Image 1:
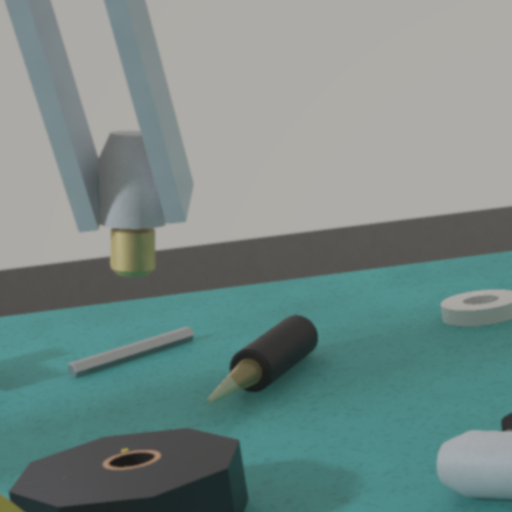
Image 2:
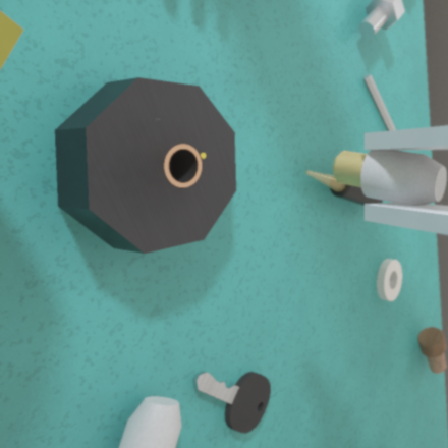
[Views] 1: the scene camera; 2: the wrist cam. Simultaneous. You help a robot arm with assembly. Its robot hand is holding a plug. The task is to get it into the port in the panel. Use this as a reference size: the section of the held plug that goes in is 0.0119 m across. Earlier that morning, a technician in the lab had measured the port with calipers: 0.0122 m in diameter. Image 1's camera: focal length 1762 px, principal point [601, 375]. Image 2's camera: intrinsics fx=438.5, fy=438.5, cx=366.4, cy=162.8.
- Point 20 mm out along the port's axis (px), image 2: [224, 166]
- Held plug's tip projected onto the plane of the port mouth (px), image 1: [158, 422]
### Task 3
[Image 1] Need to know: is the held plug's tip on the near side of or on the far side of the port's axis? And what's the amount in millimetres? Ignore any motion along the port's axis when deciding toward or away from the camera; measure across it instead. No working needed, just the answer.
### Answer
31.2 mm to the far side
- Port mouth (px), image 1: [131, 459]
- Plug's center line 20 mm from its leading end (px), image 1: [132, 202]
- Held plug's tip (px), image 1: [133, 273]
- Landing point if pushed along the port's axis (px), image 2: [250, 165]
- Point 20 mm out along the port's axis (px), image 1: [119, 388]
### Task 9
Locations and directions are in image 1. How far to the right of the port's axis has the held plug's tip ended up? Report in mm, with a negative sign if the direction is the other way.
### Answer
8.7
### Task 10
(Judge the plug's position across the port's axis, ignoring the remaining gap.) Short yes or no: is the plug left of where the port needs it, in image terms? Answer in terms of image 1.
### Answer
No
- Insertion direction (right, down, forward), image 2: [-0.87, 0.00, 0.49]
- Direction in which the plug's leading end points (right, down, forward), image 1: [-0.05, 0.97, 0.23]
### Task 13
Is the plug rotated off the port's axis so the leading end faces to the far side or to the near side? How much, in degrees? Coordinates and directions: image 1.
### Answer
0°
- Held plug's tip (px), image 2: [338, 166]
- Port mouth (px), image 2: [183, 165]
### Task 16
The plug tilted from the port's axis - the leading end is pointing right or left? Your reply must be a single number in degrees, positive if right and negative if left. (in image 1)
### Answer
-9
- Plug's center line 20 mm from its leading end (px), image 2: [388, 174]
